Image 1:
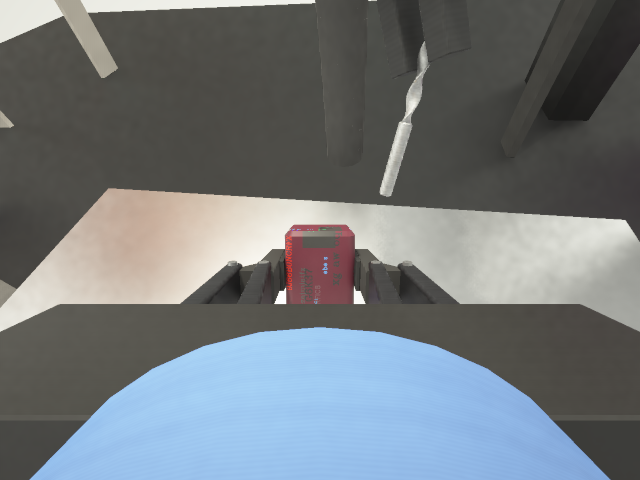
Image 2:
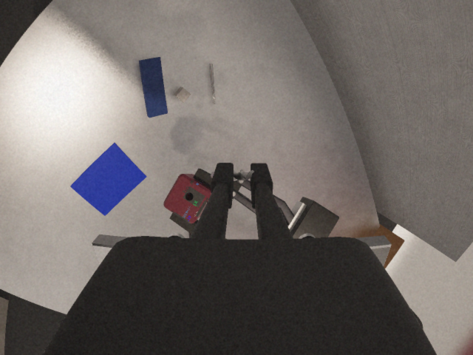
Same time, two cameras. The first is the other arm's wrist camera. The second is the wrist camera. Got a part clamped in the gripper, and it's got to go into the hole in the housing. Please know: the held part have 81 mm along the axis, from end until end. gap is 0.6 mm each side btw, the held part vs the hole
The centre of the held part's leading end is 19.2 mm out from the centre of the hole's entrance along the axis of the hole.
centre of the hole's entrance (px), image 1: [326, 227]
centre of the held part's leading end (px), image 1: [384, 194]
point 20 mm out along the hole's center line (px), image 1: [326, 193]
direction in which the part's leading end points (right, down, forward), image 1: [-0.18, 0.88, 0.45]
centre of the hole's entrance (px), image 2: [189, 196]
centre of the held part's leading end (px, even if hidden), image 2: [214, 175]
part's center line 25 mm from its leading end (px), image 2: [222, 175]
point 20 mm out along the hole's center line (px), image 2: [184, 198]
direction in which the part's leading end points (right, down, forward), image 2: [-0.32, -0.01, 0.95]
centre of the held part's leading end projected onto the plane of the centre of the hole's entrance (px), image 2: [216, 175]
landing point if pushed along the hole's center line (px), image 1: [383, 230]
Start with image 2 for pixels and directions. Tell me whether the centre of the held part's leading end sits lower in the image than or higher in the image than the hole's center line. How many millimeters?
20 mm higher
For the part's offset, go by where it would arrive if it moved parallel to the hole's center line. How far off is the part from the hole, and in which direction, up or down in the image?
20 mm up
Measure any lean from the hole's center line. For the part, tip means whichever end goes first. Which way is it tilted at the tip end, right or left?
left
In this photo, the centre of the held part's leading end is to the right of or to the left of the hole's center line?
right
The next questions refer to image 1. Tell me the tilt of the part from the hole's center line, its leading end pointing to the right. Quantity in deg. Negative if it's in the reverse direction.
-12
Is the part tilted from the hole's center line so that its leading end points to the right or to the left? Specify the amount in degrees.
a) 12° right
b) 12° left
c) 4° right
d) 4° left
b
